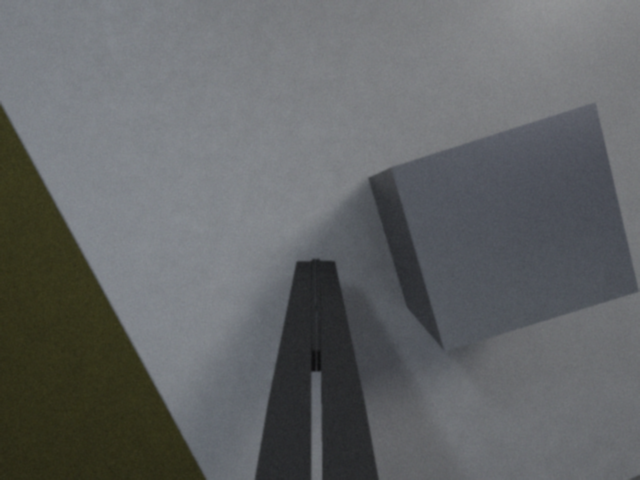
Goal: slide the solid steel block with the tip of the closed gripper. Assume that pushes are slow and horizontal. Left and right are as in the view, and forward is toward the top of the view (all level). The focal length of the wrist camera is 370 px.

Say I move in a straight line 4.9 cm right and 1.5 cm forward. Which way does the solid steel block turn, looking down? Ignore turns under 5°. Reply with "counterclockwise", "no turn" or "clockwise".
no turn
